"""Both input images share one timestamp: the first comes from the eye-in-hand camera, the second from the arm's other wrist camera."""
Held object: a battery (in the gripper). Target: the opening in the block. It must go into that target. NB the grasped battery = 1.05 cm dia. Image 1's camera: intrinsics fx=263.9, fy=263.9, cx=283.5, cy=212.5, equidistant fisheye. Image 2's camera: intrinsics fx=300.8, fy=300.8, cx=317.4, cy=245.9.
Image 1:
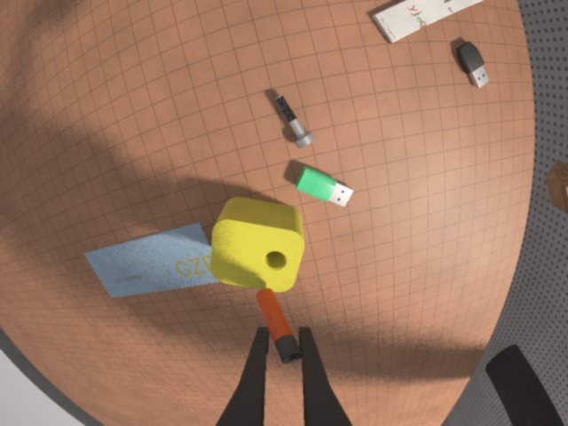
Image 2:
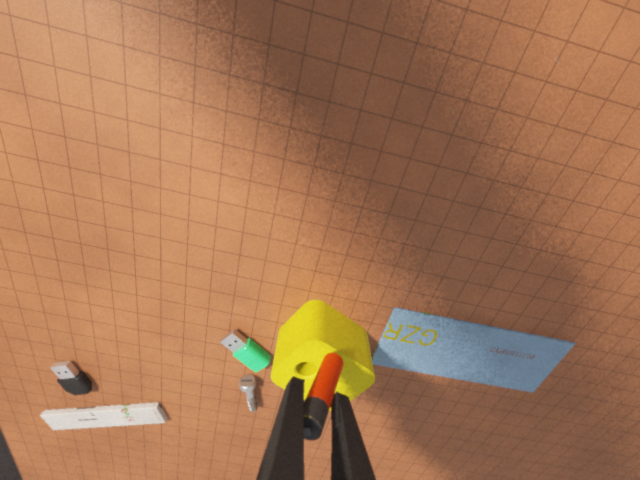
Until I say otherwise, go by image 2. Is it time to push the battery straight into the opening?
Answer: Not yet. Tilt the battery's rear end 14 degrees right and 16 degrees farther from the camera, pivoting on its tip. Move the battery 14.2 mm left and 14.2 mm farther from the camera. Then slide it straight in.
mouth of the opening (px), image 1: (274, 260)
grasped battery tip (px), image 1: (264, 293)
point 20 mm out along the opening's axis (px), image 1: (273, 283)
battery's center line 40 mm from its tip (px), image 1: (289, 351)
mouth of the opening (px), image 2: (306, 370)
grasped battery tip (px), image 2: (333, 361)
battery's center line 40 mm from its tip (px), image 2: (311, 420)
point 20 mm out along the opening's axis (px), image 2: (304, 404)
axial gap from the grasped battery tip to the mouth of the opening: 6.2 mm
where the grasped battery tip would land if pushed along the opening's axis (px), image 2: (333, 352)
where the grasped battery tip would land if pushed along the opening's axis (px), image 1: (265, 287)
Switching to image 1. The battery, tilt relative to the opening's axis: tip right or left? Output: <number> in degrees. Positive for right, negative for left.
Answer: -21
